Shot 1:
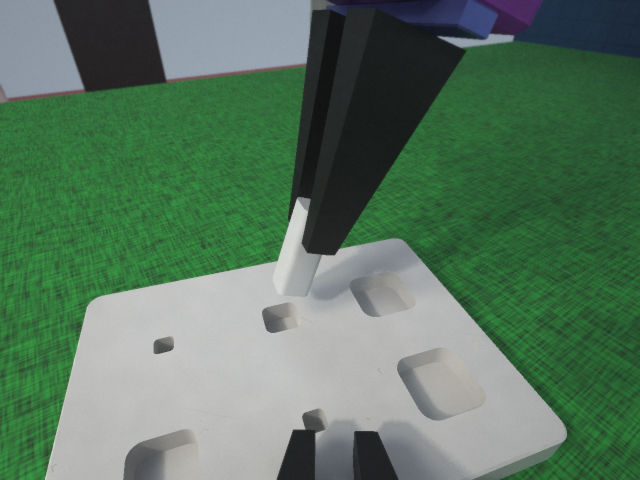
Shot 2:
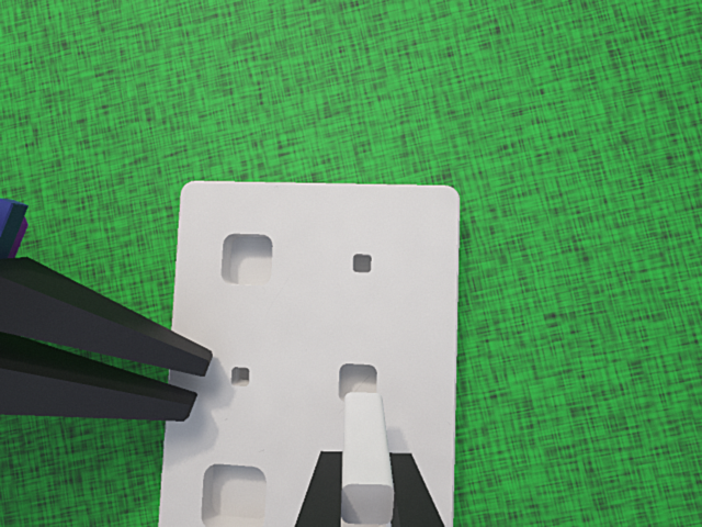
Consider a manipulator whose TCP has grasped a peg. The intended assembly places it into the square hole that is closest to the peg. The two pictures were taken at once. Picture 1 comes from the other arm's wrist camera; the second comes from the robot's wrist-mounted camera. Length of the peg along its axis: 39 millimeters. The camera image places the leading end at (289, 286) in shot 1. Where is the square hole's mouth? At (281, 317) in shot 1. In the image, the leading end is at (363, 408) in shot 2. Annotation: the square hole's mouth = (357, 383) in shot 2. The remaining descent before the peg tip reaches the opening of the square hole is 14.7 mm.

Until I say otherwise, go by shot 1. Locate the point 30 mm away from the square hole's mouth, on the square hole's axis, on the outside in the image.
(277, 266)
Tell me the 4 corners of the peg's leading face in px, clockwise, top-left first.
(271, 276), (300, 278), (309, 297), (278, 295)
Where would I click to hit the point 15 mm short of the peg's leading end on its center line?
(299, 257)
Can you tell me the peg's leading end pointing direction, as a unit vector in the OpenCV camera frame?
[-0.31, 0.86, 0.41]
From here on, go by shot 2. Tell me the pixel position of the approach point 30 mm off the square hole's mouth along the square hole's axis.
(353, 406)
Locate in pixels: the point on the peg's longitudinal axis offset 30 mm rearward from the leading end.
(366, 475)
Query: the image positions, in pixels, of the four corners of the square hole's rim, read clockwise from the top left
(339, 362), (377, 364), (376, 404), (337, 401)
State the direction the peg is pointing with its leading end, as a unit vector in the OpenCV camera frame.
[0.00, -0.28, 0.96]
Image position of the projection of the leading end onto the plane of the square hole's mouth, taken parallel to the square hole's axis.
(364, 397)
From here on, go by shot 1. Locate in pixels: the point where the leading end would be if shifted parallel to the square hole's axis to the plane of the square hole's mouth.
(291, 309)
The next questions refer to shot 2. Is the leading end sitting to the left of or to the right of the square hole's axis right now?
right
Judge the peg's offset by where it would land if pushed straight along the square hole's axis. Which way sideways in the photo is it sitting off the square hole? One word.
right
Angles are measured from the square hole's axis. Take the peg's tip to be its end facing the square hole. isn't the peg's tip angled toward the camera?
yes
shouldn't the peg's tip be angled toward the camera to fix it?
no
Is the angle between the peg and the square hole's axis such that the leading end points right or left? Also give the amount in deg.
left, 6°
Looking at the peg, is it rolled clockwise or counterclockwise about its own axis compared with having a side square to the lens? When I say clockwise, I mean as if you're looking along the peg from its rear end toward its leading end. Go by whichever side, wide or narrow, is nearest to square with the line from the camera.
clockwise
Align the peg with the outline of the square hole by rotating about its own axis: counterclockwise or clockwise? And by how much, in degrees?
0°
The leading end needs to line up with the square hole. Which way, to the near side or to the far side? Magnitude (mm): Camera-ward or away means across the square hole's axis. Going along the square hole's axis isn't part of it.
near side, 5 mm
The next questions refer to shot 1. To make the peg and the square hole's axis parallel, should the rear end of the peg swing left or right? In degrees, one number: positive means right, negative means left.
-18
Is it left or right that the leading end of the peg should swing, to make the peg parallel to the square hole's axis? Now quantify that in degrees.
right, 18°
